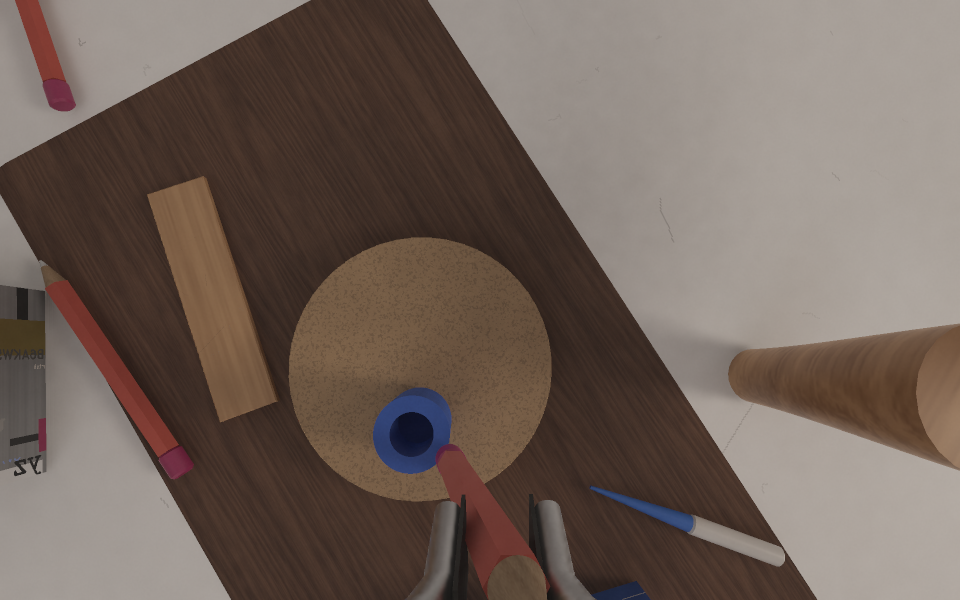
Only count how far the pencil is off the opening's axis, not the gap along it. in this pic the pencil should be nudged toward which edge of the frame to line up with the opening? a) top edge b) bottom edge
a
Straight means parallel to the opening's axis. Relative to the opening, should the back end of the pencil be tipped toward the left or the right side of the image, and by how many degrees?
Toward the left side, 6.5 degrees
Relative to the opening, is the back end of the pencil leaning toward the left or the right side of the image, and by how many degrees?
Toward the right side, 6.5 degrees
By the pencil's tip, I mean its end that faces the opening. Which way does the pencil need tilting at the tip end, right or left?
Right
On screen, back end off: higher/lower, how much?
Higher, 2.9°
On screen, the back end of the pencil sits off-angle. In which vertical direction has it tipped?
Up
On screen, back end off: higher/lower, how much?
Higher, 2.9°
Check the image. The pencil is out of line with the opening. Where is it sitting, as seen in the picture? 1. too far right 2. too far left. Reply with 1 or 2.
1
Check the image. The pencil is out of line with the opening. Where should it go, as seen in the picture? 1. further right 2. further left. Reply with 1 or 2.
2
